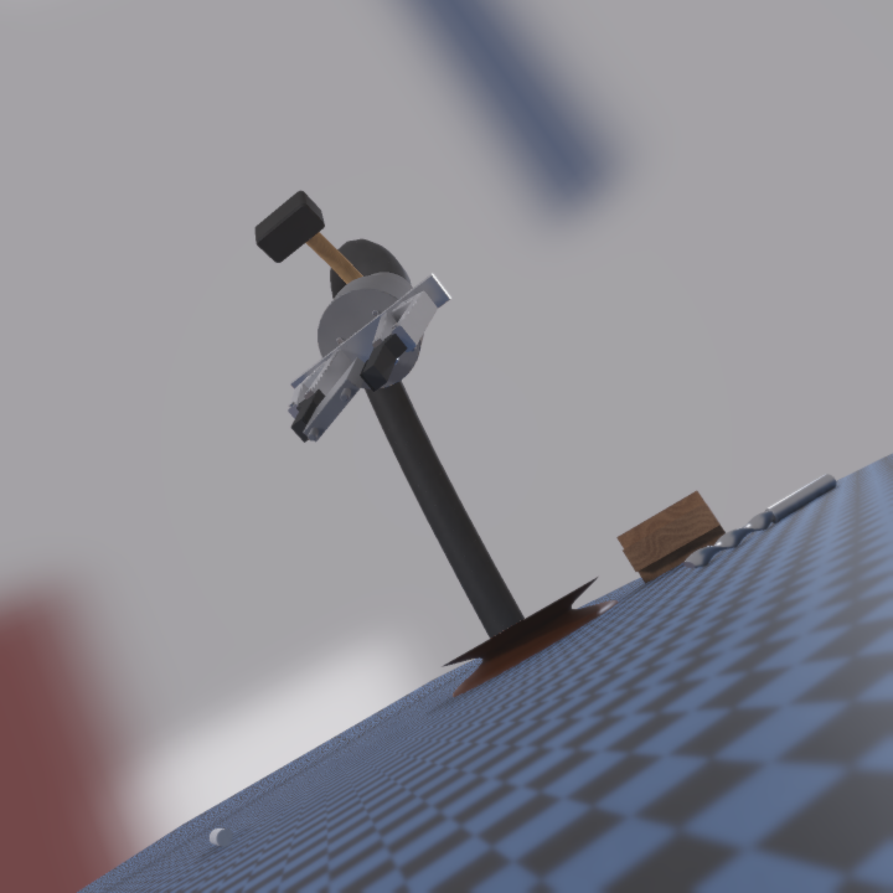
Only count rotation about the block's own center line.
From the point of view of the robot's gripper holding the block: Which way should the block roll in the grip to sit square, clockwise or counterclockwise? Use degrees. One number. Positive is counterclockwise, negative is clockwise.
13

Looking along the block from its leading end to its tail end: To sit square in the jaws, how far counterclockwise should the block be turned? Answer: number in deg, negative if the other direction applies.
-13

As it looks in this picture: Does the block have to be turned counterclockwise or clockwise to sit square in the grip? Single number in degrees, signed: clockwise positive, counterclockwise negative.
13

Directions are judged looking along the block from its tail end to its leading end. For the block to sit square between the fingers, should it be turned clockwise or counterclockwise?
Counterclockwise
